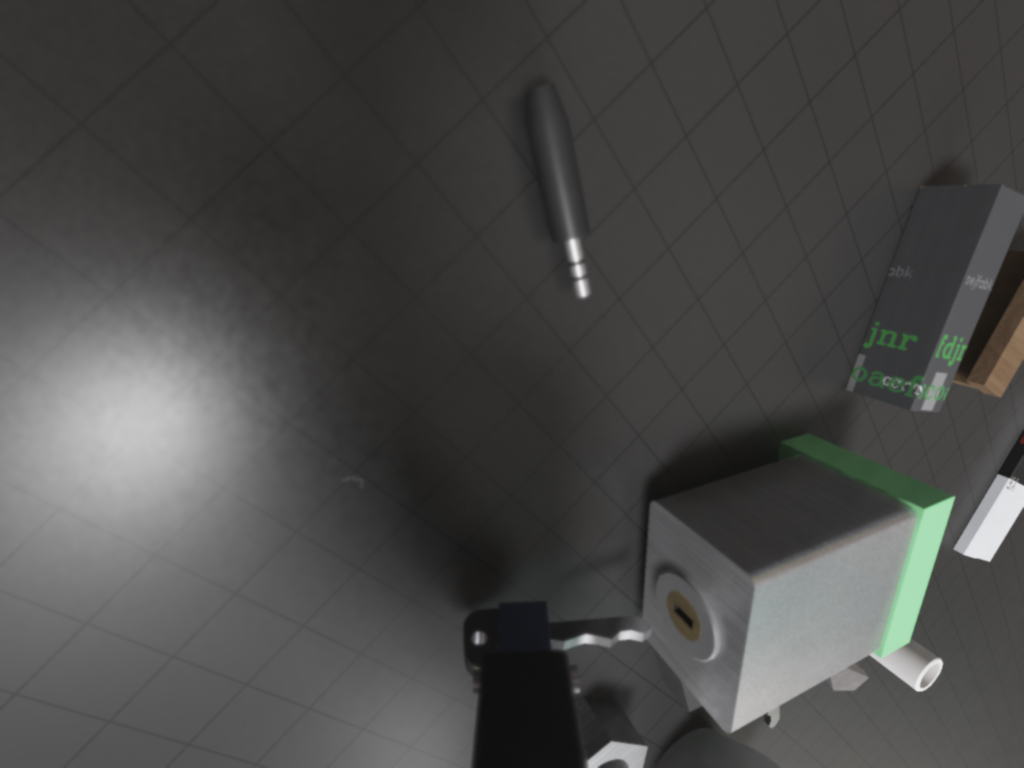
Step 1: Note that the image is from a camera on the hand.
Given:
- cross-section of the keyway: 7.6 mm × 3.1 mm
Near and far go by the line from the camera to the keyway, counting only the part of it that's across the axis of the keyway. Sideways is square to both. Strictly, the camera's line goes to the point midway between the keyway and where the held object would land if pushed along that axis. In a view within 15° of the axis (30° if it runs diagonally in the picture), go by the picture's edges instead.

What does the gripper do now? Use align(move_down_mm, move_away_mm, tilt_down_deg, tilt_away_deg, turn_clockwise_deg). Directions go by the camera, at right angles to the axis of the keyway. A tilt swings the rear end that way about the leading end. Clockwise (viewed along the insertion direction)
align(0.3, -3.0, 15, -4, 0)
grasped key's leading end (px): (649, 628)
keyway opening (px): (683, 615)
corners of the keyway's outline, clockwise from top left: (674, 601), (693, 621), (692, 630), (673, 610)
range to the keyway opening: 15.8 cm
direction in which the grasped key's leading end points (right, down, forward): [0.99, 0.00, 0.17]
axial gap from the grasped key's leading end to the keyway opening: 9.5 mm
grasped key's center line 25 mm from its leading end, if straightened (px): (569, 663)
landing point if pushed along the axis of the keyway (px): (677, 616)
